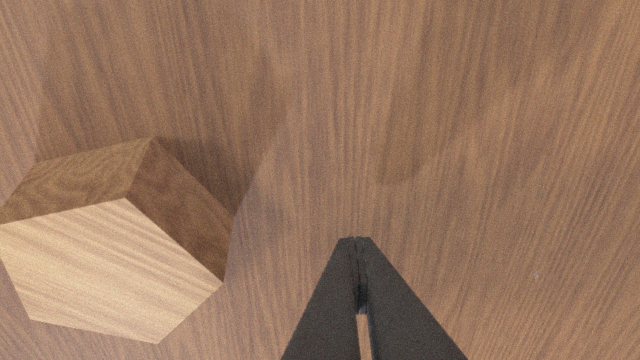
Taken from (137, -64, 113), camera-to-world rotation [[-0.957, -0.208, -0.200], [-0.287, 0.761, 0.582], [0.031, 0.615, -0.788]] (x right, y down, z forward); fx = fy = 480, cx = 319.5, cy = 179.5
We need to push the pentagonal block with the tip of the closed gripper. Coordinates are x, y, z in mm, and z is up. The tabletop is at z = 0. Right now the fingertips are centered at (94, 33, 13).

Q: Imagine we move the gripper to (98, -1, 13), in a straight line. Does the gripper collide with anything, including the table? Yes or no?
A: No
